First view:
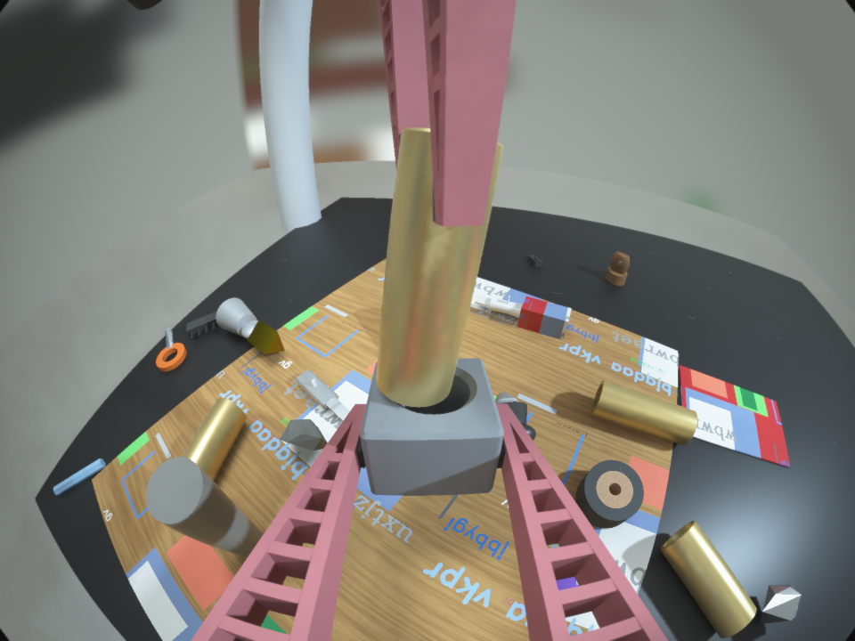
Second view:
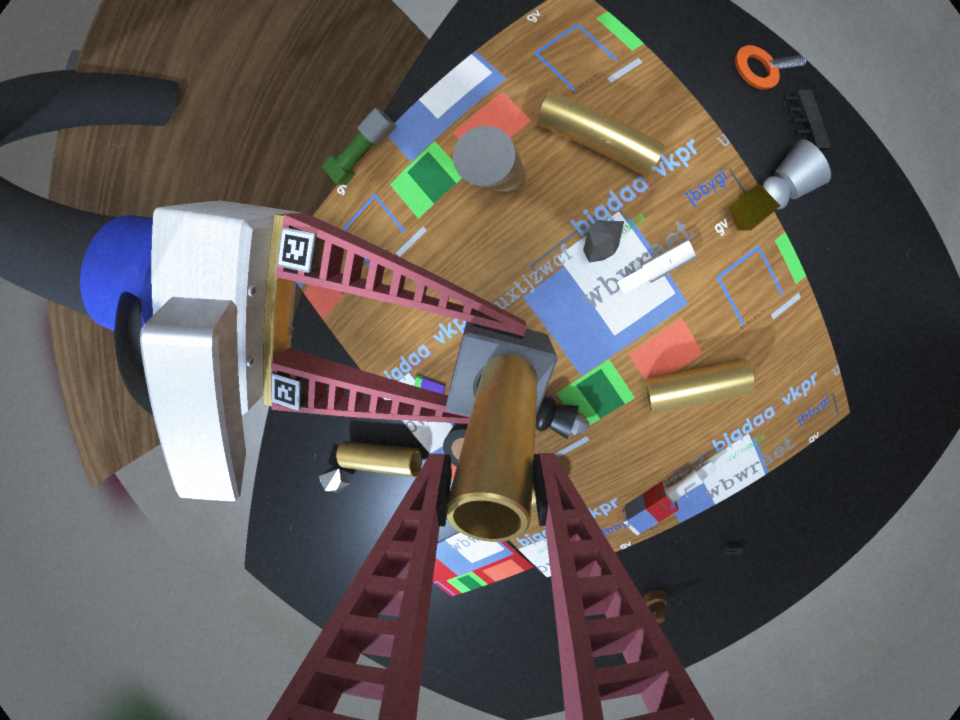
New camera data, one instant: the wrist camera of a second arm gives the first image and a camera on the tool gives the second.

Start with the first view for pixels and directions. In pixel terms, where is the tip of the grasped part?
(414, 380)
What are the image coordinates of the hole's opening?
(433, 385)
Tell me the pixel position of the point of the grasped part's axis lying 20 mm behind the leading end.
(422, 325)
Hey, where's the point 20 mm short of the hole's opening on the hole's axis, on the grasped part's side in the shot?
(433, 328)
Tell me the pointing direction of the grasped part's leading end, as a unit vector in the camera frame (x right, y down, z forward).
[-0.14, 0.86, 0.48]
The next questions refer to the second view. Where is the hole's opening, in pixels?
(505, 388)
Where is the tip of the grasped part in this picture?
(509, 378)
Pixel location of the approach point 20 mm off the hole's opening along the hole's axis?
(507, 413)
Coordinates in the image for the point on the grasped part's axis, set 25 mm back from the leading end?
(503, 416)
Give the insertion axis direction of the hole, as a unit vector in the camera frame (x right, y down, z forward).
[0.02, -0.40, 0.92]
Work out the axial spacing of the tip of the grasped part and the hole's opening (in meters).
0.0022
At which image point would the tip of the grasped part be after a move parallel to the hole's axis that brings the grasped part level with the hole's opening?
(509, 376)
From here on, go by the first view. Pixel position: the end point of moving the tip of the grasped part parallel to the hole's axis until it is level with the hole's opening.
(414, 386)
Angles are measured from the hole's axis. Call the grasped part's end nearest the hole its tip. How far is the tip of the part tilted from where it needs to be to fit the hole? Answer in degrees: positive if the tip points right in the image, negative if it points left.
-8.4°
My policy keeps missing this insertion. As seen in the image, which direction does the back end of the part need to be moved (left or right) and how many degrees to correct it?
Left, 8.4 degrees
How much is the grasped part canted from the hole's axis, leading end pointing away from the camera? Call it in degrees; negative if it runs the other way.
5.2
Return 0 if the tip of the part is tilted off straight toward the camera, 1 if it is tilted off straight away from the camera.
1
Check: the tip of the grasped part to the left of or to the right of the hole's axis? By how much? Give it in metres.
0.0059 m left
